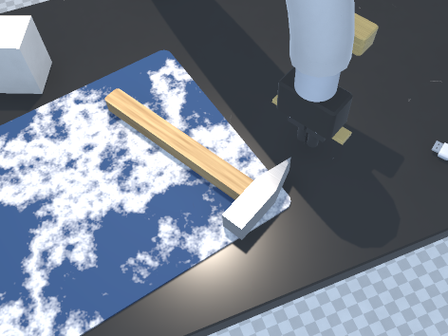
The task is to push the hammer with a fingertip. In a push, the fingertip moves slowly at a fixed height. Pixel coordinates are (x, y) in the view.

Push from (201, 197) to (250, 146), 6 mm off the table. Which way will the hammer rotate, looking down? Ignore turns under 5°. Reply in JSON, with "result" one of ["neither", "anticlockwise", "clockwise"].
{"result": "clockwise"}
